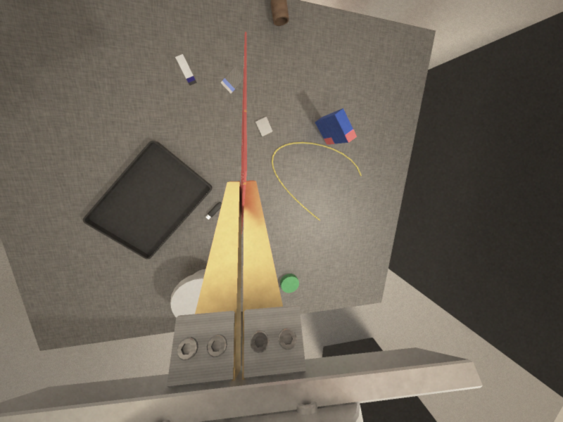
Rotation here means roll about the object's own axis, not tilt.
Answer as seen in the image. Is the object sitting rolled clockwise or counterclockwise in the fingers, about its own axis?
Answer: clockwise

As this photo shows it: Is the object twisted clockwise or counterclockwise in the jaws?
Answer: clockwise

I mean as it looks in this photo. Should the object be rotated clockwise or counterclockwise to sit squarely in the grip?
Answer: counterclockwise
